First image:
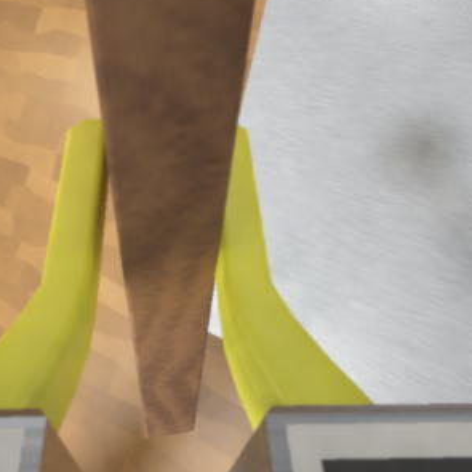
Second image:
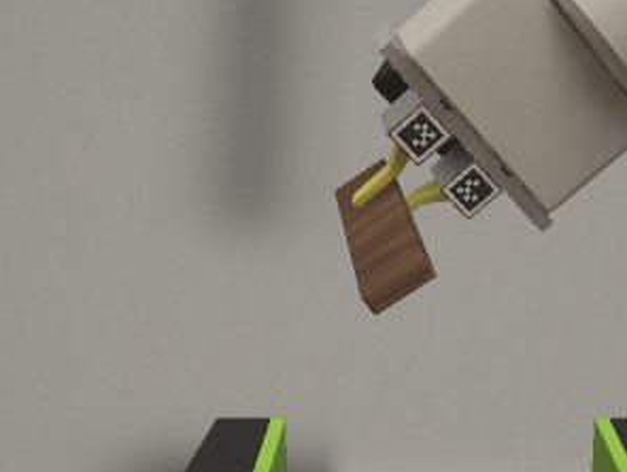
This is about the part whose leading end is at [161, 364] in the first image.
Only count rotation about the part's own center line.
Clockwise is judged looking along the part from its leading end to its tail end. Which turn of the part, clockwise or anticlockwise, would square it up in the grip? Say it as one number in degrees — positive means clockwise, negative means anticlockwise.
-8.3
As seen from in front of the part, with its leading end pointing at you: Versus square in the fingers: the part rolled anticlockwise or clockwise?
Clockwise
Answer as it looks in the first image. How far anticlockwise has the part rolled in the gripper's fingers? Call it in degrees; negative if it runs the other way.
8.3
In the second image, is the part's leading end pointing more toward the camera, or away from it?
Toward
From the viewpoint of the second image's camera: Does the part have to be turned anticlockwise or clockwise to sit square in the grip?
Anticlockwise
